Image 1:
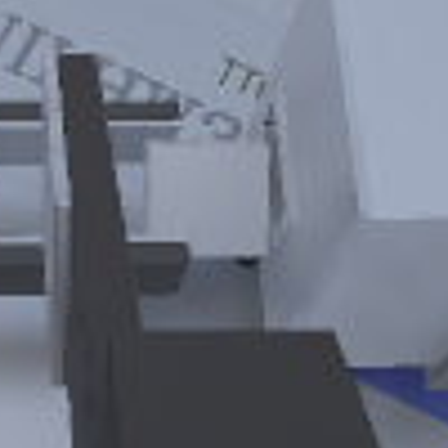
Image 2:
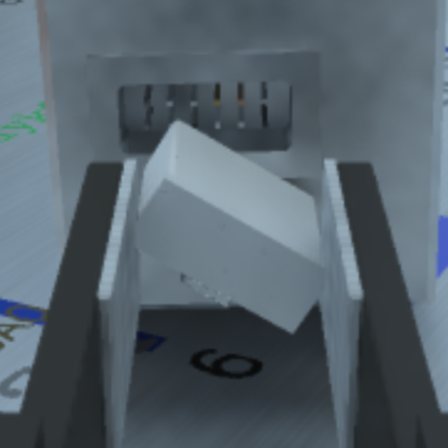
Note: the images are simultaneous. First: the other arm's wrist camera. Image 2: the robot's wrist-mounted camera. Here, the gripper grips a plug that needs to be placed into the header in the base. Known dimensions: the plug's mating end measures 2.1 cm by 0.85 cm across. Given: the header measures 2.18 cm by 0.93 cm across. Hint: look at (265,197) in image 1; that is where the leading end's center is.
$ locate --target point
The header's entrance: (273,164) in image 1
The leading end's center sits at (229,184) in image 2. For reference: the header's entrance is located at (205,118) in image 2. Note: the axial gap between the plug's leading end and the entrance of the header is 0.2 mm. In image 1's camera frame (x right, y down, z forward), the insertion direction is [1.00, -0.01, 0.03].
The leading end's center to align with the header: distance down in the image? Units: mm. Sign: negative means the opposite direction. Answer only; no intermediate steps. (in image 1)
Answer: -6.1
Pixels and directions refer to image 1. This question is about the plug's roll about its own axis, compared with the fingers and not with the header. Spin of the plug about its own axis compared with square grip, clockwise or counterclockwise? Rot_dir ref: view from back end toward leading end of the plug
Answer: Clockwise
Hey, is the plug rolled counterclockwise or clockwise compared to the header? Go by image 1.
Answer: Clockwise
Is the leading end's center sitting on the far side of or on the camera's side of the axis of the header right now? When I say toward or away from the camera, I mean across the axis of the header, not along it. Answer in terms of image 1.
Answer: Far side
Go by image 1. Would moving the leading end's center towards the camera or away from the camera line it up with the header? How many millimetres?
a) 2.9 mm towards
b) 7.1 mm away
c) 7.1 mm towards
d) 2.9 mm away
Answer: c
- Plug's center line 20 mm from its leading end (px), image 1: (159,199)
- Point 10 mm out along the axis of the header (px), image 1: (219,164)
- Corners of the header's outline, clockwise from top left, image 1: (272,100), (284,209), (274,229), (263,122)
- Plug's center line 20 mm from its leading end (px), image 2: (230,249)
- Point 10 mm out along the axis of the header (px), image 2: (204,145)
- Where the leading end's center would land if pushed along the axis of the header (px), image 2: (229,184)
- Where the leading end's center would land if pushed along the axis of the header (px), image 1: (266,197)
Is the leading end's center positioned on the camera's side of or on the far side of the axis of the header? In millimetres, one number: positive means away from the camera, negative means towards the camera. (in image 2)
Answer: +8.8
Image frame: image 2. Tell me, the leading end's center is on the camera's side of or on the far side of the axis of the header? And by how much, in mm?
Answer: Far side, 8.8 mm
